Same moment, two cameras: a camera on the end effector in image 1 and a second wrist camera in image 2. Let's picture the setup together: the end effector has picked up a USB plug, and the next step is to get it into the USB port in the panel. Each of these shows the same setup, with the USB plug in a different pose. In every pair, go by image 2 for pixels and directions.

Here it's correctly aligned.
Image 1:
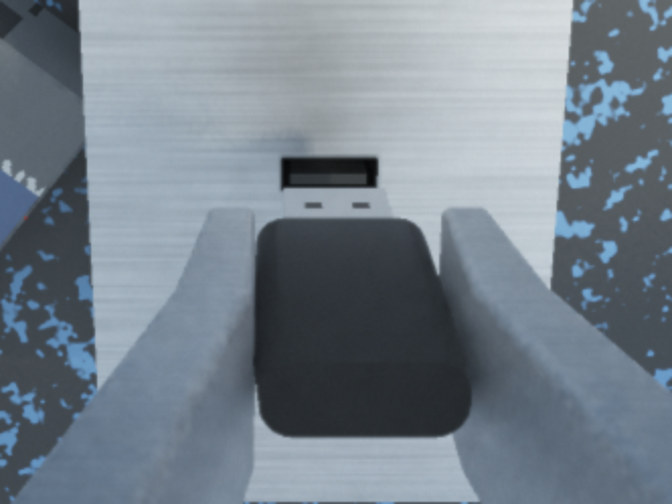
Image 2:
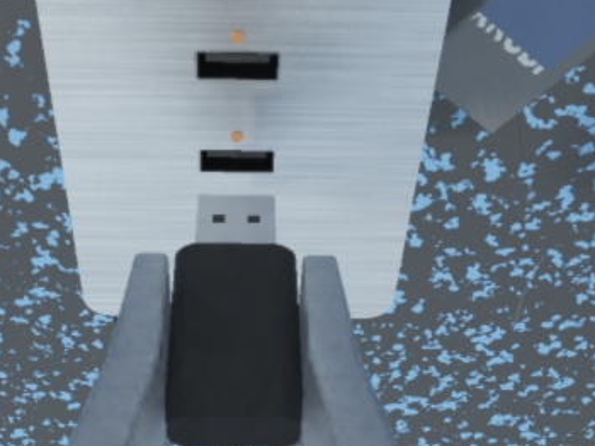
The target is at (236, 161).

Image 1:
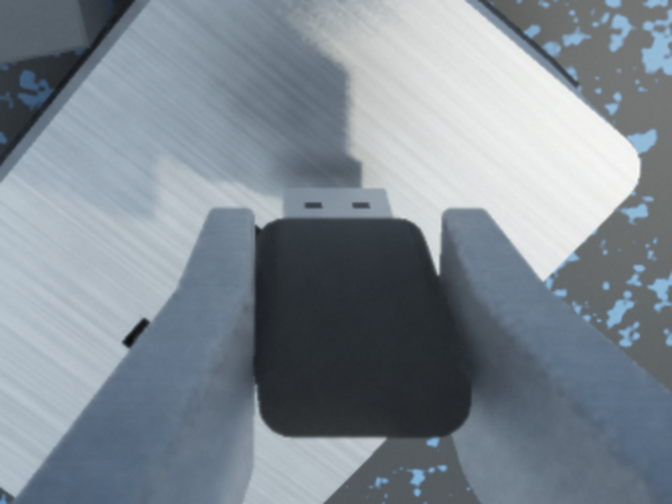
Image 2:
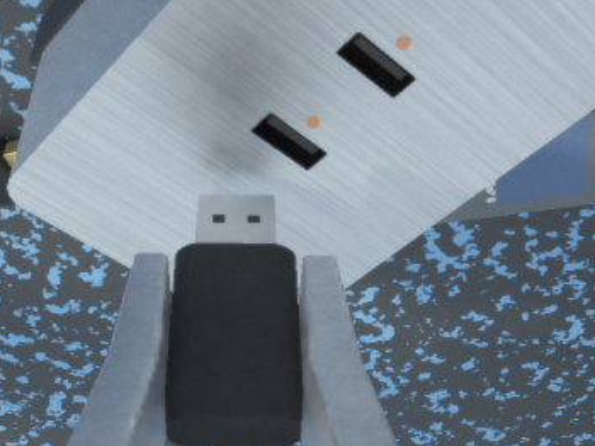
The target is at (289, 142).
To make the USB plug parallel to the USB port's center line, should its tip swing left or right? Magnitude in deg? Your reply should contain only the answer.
0 degrees
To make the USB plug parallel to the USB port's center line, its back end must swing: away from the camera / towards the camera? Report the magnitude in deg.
0 degrees
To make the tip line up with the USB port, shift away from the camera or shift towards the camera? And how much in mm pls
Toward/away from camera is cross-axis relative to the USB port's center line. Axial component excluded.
8.0 mm towards
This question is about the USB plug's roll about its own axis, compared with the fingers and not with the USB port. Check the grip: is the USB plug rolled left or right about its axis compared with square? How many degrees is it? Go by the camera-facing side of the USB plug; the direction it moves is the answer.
0 degrees

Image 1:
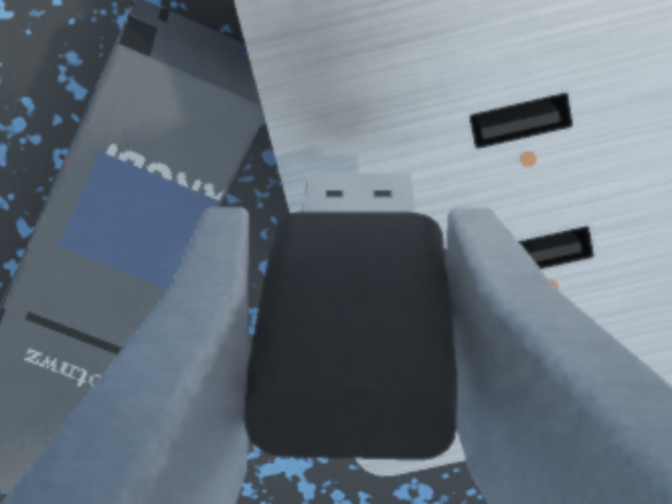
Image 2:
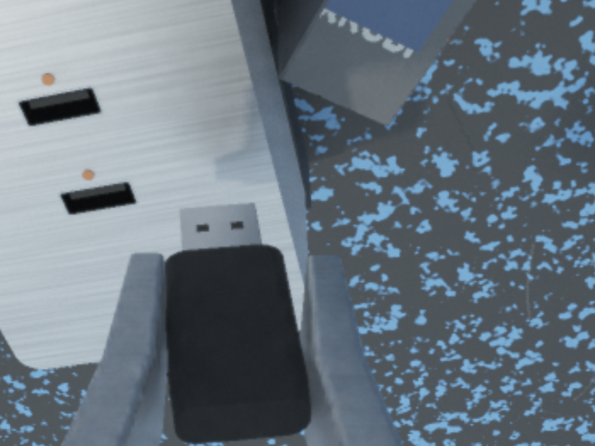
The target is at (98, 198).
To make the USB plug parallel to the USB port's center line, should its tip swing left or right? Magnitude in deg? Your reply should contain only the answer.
6 degrees right
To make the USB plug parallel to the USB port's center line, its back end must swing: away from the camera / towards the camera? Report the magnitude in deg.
3 degrees away
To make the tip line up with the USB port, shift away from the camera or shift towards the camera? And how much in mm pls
7.7 mm away
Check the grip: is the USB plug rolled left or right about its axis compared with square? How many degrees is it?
2 degrees left

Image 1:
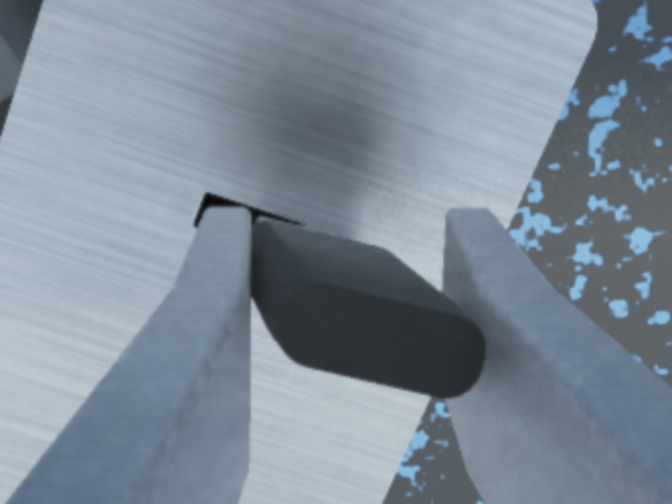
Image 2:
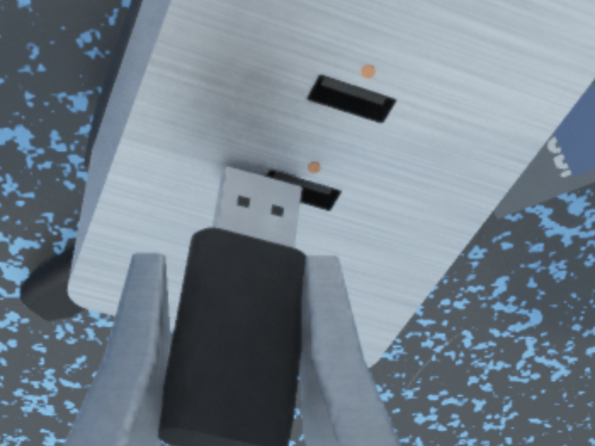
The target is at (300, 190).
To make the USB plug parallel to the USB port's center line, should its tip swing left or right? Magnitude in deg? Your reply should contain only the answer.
8 degrees left
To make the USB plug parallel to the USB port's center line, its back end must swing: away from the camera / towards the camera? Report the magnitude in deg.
13 degrees towards
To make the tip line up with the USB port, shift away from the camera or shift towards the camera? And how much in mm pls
2.6 mm away
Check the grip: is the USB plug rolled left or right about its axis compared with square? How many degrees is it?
15 degrees right
